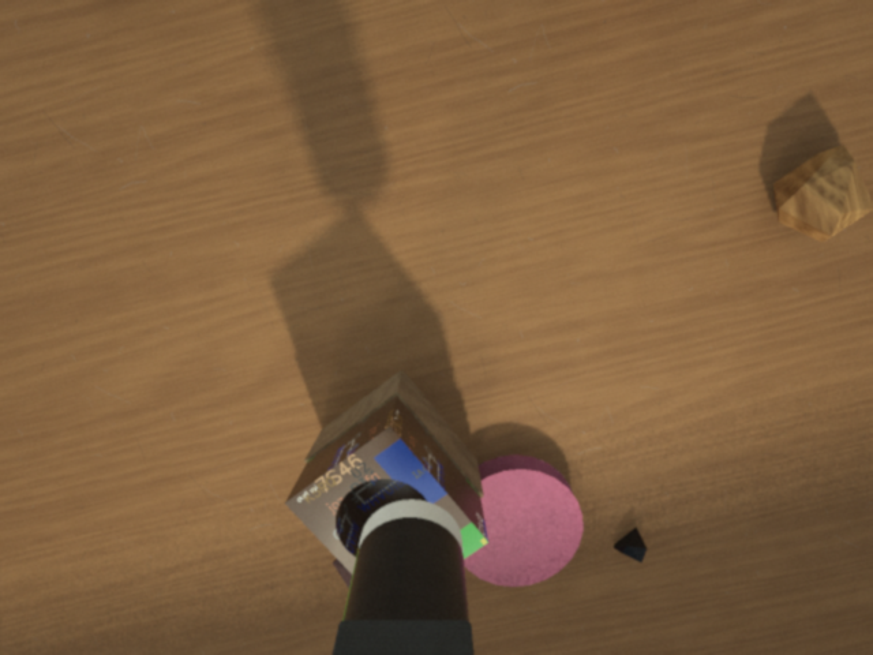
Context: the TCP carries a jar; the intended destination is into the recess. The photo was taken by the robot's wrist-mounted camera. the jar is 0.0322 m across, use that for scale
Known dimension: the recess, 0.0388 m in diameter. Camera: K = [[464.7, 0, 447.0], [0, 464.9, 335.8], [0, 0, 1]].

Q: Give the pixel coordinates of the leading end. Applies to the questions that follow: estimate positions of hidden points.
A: (411, 539)
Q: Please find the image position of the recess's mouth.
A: (384, 523)
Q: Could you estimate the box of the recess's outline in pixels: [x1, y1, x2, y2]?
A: [335, 478, 433, 565]
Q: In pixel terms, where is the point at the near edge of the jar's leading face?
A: (416, 501)
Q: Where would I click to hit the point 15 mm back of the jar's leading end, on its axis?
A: (409, 574)
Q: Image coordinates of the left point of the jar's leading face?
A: (368, 535)
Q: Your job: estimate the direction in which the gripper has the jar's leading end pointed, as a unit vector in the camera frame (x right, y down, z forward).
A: [-0.03, -0.28, 0.96]
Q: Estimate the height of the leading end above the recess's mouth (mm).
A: 31.7
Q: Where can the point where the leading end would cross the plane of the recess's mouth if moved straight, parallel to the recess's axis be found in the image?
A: (415, 486)
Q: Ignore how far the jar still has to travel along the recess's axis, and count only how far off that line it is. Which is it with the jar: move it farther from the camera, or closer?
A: Move it farther from the camera, 17.4 mm.
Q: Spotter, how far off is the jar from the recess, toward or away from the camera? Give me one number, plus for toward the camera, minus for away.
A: +17.4 mm
